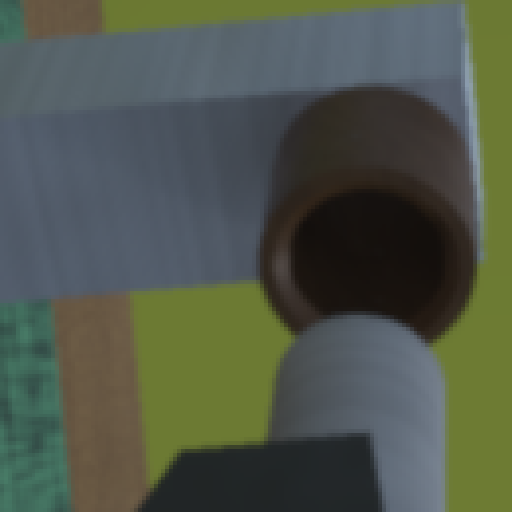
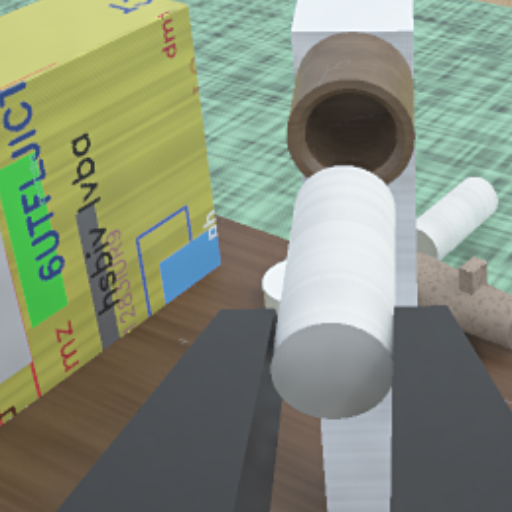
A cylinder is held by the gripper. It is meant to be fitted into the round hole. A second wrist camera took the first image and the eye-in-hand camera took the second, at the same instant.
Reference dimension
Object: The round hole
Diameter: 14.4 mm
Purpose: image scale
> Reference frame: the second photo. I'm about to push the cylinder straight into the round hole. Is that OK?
Yes. It's lined up and straight, so push it straight in.
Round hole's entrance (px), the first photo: [367, 266]
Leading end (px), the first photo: [359, 390]
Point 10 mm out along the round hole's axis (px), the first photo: [363, 319]
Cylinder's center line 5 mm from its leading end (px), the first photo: [357, 422]
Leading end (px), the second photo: [345, 210]
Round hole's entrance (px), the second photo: [350, 138]
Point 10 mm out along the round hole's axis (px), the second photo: [348, 169]
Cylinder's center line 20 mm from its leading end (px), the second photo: [338, 292]
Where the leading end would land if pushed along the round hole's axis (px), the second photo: [350, 137]
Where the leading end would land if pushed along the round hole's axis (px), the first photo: [368, 266]
